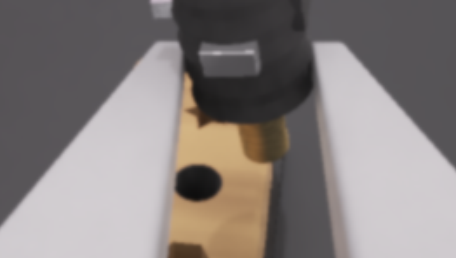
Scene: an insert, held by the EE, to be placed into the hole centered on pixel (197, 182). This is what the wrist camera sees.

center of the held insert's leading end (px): [265, 147]
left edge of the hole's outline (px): [173, 182]
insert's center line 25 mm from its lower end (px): [241, 21]
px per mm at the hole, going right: 6.1
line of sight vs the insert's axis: 45.3 deg
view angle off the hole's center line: 41.0 deg
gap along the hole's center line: 11.8 mm
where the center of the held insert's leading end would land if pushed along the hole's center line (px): [264, 197]
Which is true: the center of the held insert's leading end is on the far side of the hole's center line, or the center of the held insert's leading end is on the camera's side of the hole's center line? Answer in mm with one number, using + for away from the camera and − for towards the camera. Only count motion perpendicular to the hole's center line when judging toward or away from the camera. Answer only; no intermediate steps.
-3.0
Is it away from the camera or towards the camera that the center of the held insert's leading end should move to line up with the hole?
away
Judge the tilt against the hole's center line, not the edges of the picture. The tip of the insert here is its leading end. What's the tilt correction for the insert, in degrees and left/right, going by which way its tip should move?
9.1° left
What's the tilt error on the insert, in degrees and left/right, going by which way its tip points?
9.1° right
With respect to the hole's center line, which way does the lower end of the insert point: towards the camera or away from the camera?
towards
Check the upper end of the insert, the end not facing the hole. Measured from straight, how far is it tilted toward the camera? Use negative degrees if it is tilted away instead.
-2.1°
